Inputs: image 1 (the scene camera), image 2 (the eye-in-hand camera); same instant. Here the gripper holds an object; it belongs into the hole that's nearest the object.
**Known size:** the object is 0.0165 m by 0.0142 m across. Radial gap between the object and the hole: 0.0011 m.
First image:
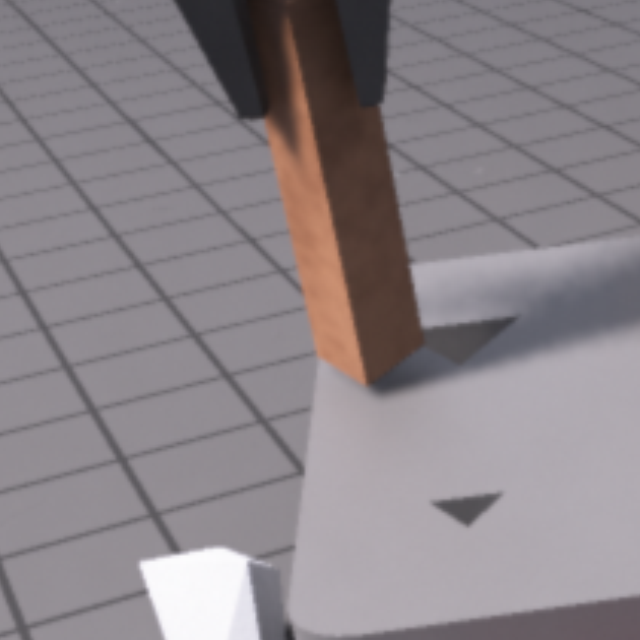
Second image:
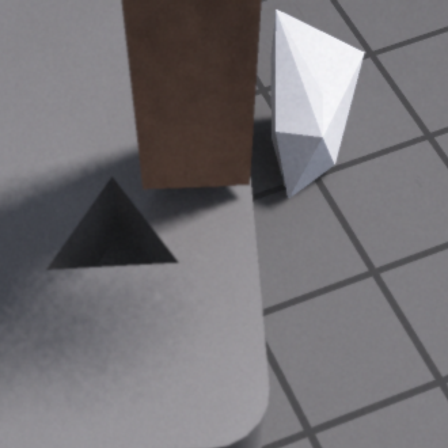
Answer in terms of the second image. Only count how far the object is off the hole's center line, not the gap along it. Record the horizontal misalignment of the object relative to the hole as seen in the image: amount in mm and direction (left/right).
14 mm right

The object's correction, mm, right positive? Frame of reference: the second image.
-14 mm

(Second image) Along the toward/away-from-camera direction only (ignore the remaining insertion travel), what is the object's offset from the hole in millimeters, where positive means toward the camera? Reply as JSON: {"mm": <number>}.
{"mm": -10}
